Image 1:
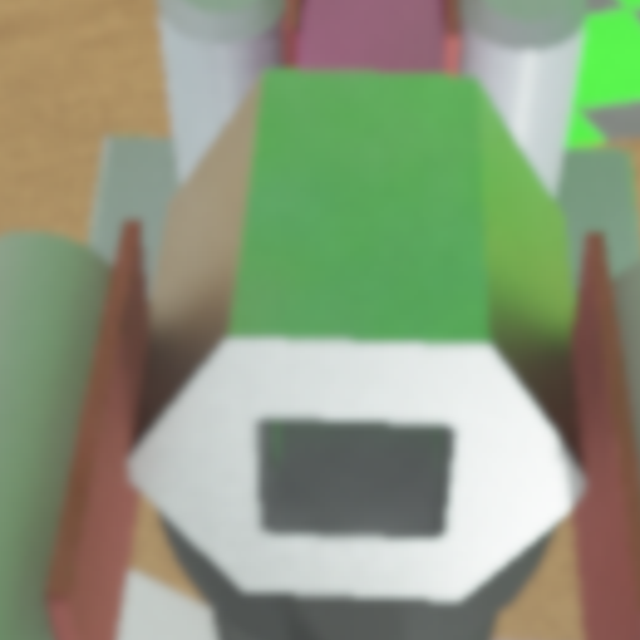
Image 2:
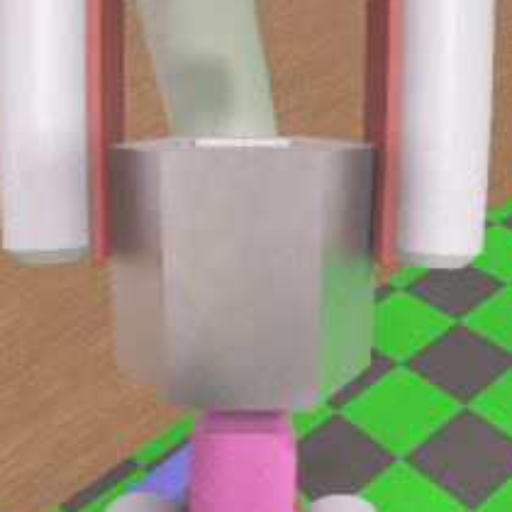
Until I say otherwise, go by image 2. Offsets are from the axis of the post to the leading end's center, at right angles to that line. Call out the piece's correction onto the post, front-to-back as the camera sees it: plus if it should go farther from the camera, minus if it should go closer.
-2.2 mm
